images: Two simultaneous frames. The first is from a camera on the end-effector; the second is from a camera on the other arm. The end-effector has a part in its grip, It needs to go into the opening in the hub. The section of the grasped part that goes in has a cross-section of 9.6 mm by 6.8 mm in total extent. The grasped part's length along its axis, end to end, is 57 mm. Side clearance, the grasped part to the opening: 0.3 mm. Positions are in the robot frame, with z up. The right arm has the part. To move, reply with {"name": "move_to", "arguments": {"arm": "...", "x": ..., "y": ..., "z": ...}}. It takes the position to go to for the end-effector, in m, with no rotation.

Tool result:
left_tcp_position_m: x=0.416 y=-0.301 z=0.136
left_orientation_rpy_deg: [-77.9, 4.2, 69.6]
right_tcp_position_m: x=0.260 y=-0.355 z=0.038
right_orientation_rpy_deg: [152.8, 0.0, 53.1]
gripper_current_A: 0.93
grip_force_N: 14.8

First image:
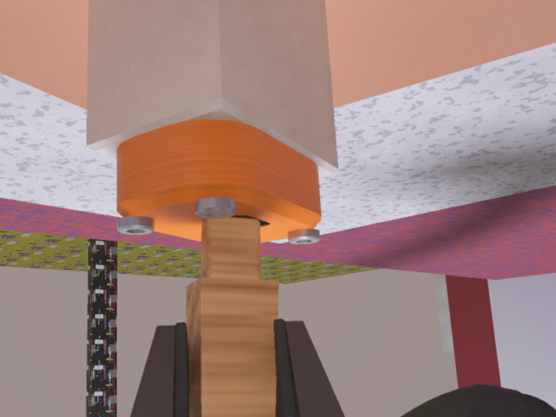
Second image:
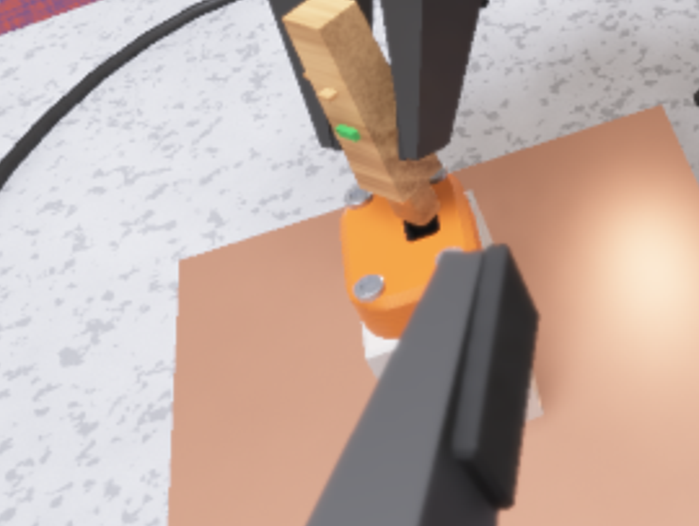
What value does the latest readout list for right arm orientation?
[152.8, 0.0, 53.1]

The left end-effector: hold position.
{"name": "move_to", "arguments": {"arm": "left", "x": 0.416, "y": -0.301, "z": 0.136}}
